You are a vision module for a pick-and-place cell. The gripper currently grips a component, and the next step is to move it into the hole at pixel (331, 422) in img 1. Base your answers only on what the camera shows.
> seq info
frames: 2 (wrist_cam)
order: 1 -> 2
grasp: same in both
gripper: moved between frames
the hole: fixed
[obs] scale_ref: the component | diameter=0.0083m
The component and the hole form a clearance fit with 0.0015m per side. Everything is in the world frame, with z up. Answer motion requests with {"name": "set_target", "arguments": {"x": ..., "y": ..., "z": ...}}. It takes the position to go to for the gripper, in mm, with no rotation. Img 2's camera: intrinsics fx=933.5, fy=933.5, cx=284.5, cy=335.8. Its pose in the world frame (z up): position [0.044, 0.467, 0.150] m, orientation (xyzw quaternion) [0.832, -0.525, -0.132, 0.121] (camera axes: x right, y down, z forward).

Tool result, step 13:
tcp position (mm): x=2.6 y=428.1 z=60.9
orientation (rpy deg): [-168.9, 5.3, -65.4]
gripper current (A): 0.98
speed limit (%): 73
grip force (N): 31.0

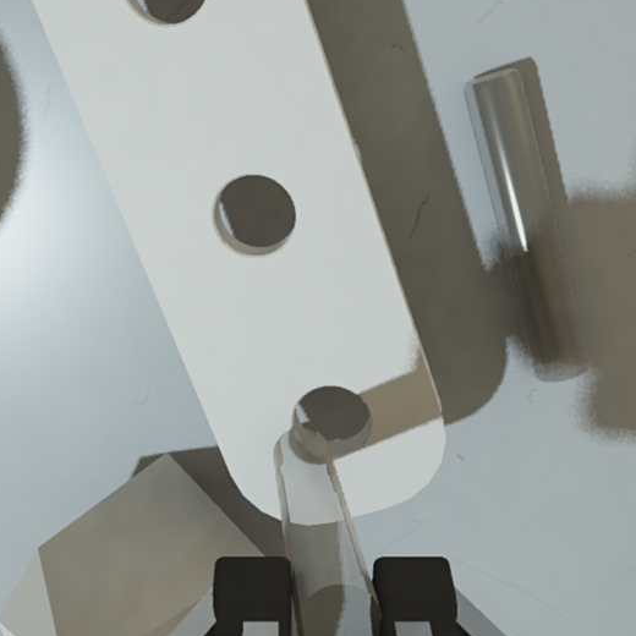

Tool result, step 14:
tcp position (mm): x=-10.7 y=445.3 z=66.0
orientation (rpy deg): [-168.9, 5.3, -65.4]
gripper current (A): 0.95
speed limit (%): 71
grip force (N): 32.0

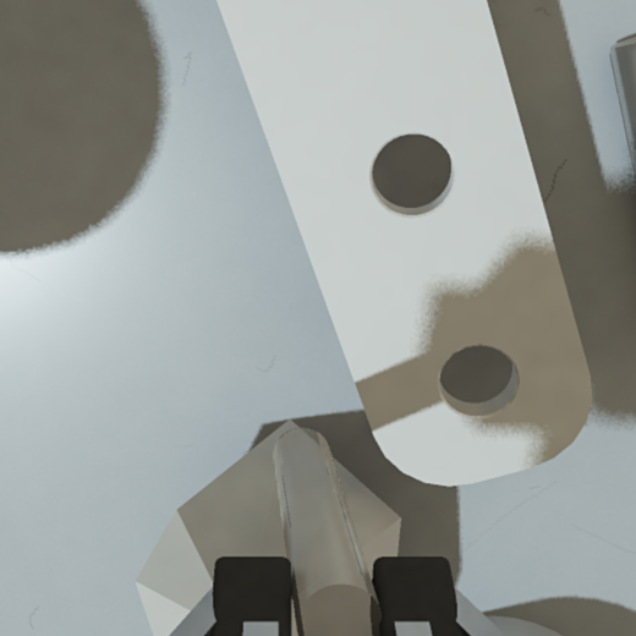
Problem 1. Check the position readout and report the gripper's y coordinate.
445.3 mm
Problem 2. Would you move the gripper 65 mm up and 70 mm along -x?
{"name": "set_target", "arguments": {"x": -80.7, "y": 445.3, "z": 131.0}}
